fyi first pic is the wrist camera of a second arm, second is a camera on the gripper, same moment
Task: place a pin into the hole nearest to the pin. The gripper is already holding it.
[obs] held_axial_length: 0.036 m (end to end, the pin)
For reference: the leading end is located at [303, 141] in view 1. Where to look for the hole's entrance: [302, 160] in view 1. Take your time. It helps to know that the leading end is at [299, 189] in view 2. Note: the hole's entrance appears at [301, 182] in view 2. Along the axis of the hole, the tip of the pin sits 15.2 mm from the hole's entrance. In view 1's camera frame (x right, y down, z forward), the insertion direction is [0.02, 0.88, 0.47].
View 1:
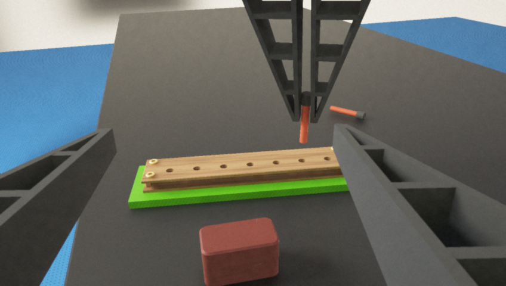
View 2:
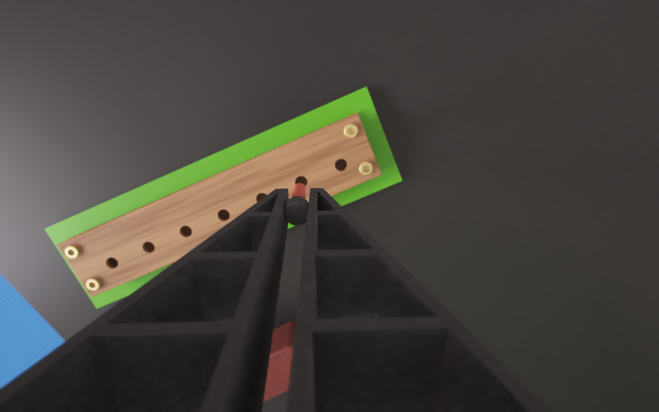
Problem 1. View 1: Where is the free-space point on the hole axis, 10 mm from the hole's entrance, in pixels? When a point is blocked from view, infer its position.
[302, 148]
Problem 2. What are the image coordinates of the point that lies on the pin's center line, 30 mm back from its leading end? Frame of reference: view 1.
[306, 101]
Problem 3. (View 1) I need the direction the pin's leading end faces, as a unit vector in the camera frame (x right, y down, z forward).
[0.00, 0.88, 0.48]
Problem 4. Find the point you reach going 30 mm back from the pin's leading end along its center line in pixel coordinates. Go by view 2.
[297, 209]
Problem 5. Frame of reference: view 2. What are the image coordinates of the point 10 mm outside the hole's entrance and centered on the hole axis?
[300, 186]
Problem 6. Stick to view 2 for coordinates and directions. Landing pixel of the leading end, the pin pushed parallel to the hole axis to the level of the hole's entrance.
[301, 181]
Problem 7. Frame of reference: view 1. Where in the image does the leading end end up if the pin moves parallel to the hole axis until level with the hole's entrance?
[302, 160]
